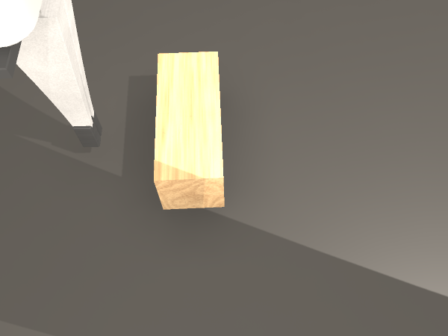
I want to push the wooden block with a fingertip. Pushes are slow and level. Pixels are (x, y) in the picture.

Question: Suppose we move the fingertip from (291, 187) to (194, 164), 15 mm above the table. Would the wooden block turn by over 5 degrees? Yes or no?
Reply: Yes
